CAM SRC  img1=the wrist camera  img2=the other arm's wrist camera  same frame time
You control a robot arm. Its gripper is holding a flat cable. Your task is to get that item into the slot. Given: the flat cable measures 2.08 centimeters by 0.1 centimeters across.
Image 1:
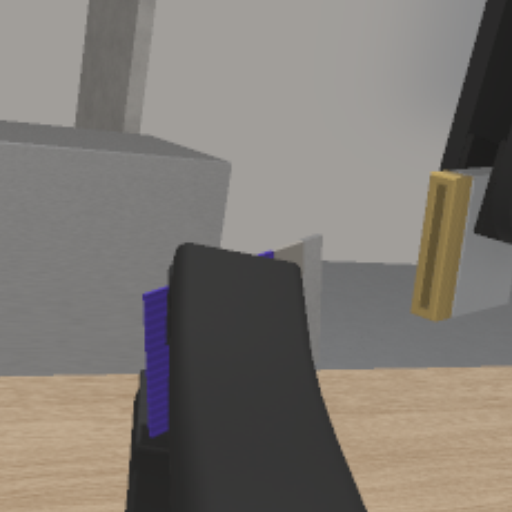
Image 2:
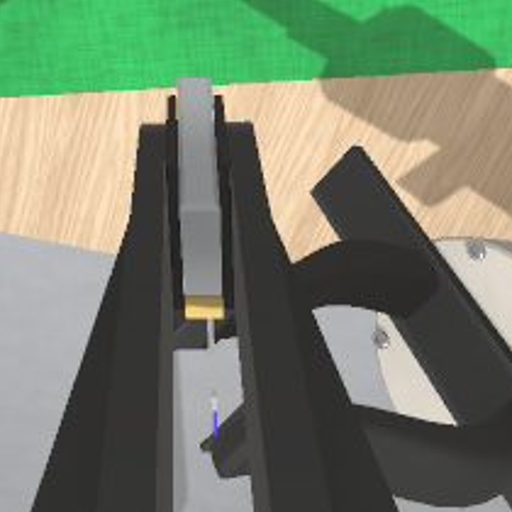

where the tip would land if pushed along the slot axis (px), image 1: (432, 276)
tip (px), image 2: (210, 324)
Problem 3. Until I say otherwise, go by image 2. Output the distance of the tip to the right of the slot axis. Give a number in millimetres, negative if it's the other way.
1.0
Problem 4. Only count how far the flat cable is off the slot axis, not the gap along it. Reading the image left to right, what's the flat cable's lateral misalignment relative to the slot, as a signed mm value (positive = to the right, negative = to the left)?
+1.0 mm
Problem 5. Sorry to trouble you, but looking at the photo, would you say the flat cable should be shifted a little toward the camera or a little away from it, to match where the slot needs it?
toward
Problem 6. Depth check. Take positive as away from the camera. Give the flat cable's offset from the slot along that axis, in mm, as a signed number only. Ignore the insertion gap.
+4.7
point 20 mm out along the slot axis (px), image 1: (355, 260)
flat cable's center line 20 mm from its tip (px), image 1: (220, 338)
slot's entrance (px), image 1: (431, 247)
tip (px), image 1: (318, 299)
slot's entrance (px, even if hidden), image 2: (201, 243)
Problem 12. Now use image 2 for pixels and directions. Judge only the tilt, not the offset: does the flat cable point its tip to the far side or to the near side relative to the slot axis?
near side
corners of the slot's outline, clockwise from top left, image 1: (436, 184), (445, 186), (426, 309), (418, 306)
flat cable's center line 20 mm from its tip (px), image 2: (212, 370)
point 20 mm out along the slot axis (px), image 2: (204, 320)
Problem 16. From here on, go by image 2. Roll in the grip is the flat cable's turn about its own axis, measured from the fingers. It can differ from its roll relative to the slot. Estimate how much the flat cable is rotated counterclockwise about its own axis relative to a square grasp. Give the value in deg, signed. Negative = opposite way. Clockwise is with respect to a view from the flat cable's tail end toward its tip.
22
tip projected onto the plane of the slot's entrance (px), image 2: (206, 218)
